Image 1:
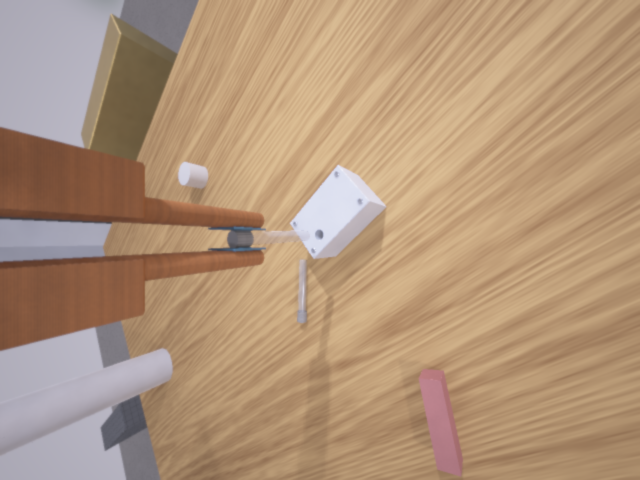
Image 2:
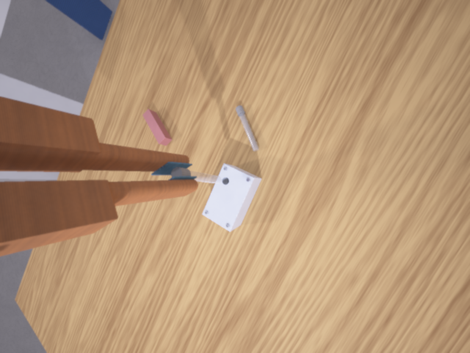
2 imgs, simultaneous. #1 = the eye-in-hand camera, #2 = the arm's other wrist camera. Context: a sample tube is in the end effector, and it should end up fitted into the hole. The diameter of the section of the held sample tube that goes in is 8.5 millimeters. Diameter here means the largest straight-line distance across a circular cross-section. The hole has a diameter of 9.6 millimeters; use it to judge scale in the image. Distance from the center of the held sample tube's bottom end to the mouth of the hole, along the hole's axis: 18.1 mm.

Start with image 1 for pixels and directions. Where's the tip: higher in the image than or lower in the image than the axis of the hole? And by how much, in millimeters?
1 mm lower
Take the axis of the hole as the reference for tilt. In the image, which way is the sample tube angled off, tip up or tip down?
Tip up
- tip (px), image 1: x=306, y=235
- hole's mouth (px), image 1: x=319, y=234
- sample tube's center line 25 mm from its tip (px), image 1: x=284, y=236
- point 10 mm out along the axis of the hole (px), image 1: x=312, y=234
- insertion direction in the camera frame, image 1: [0.55, 0.00, 0.84]
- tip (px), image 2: x=218, y=179
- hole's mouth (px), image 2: x=225, y=180
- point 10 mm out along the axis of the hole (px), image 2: x=221, y=180
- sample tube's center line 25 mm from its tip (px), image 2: x=206, y=178
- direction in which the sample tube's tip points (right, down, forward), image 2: [0.35, 0.10, 0.93]
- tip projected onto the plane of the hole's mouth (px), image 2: x=225, y=180
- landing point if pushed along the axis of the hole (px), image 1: x=319, y=235
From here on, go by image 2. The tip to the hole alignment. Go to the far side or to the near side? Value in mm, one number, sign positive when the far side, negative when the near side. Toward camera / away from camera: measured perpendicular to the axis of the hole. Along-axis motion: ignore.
0
